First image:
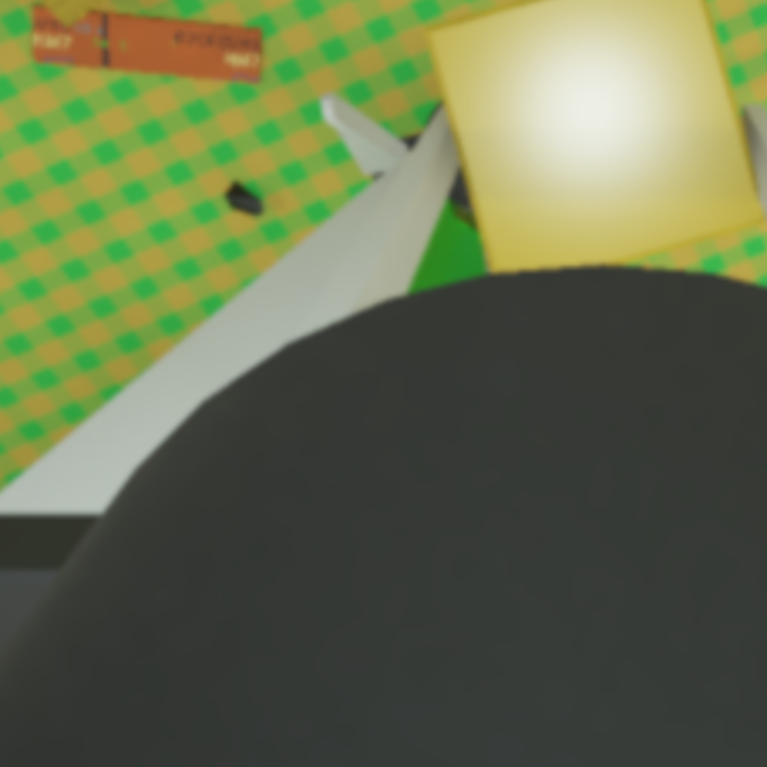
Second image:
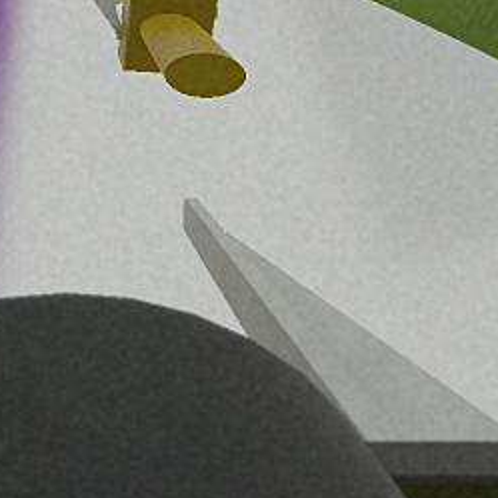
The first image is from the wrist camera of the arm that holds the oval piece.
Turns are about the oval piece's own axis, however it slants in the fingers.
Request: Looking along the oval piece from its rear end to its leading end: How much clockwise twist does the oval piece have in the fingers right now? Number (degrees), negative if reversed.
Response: -15.8
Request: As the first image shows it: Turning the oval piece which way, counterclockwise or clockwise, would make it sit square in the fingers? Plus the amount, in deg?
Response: clockwise, 15.8°
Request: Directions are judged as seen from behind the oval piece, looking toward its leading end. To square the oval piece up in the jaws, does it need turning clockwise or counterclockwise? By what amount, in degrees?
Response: clockwise, 15.8°
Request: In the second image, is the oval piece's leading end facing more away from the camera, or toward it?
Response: toward
